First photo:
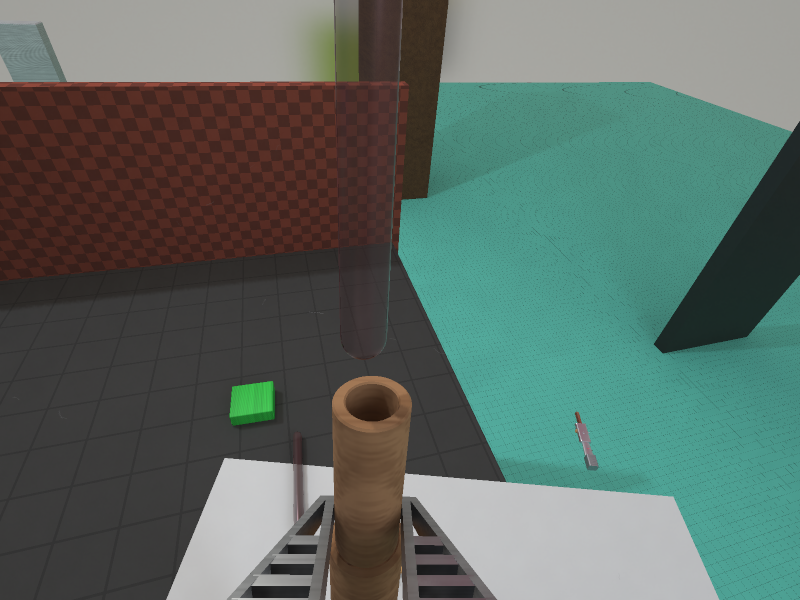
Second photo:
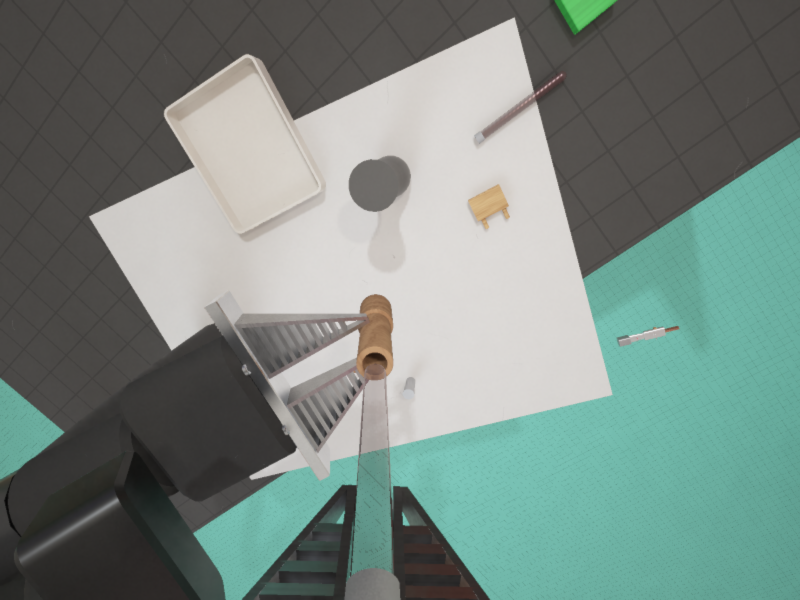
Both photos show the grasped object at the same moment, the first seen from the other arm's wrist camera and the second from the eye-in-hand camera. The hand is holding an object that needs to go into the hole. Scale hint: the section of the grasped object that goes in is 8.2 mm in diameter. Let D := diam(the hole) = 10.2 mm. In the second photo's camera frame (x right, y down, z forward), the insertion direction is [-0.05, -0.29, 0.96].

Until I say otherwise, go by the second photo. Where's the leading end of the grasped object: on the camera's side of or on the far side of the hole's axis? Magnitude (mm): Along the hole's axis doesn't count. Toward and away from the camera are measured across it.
camera's side, 2.3 mm
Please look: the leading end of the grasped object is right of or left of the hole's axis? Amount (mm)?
right, 0.2 mm
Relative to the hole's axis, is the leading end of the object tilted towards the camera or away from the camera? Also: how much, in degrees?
away, 0.6°
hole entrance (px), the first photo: [372, 400]
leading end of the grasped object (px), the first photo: [363, 354]
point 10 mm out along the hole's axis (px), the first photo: [374, 358]
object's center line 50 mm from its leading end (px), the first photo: [368, 22]
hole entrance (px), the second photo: [374, 364]
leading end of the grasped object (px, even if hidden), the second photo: [375, 369]
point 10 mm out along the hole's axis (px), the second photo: [374, 375]
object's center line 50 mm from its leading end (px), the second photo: [374, 453]
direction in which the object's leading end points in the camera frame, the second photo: [-0.05, -0.28, 0.96]
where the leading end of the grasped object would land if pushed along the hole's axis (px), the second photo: [375, 359]
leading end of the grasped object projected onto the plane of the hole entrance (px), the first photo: [362, 395]
